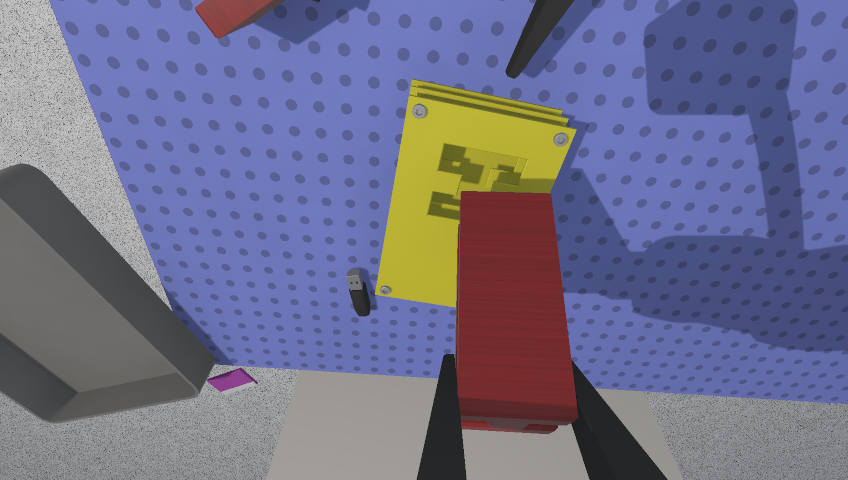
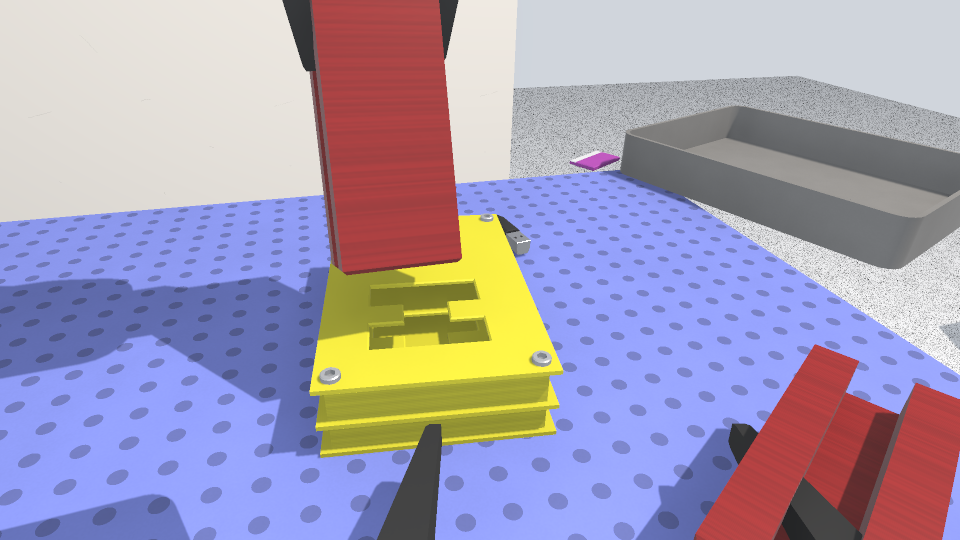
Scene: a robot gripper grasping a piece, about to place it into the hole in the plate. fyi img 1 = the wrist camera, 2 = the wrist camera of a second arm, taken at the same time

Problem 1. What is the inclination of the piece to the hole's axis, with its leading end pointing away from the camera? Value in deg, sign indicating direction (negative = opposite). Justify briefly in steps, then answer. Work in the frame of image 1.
Leading end at (500, 215)
50 mm back along its center line: (504, 321)
If it were straight, that would be at (517, 290)
The difference has a component of 36.2 px away from the camera
At about 1.91 px/mm, that's 36.2 / 1.91 = 19.0 mm
Its tail end leans asin(19.0 / 50) = 22° that way, so its leading end points towards the camera
Answer: -22
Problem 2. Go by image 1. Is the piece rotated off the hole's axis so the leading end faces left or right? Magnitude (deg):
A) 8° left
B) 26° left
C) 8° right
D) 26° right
C
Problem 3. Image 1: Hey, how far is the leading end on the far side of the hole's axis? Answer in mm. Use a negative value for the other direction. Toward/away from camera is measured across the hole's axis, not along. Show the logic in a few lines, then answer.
Image 1: leading end at (500, 215), hole at (475, 189)
Image 2: leading end at (393, 264), hole at (426, 310)
Let g be the gap along the axis, d the offset away from image 1's camera, and s the offset to the right in image 1
s ≈ 8.9 mm
In image 1 it looks 13.5 mm out along the axis: 0.49 g + 0.87 d - 0.04 s = 13.5
In image 2 it looks 15.9 mm out along the axis: 0.83 g + 0.49 d - 0.26 s = 15.9
Solving: g = 18.8 mm, d = 5.3 mm
Answer: 5.3
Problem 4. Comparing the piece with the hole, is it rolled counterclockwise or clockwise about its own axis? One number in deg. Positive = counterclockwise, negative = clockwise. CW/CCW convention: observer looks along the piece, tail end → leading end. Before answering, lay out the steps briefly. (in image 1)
Across its leading end, its midline runs from (461, 214) to (538, 216)
Matched to the hole, that would run from (462, 209) to (536, 220)
So it's rolled about 12° counterclockwise
Answer: 12
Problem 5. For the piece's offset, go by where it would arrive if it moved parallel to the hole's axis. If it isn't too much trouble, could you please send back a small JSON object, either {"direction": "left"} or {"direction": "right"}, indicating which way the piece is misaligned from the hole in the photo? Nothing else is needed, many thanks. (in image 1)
{"direction": "right"}
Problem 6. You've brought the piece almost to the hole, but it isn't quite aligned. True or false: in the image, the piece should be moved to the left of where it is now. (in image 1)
True
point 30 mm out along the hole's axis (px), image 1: (480, 223)
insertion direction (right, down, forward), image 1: [0.02, -0.58, 0.81]
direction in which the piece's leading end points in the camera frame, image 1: [0.06, -0.86, 0.51]
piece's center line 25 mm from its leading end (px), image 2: (385, 189)
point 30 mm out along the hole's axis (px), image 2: (423, 234)
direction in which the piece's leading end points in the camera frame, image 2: [0.09, 0.99, 0.11]
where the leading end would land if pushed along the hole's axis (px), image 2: (396, 311)
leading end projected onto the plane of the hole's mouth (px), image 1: (495, 194)
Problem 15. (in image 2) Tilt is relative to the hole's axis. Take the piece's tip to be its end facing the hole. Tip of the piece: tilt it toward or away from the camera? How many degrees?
Away, 24°
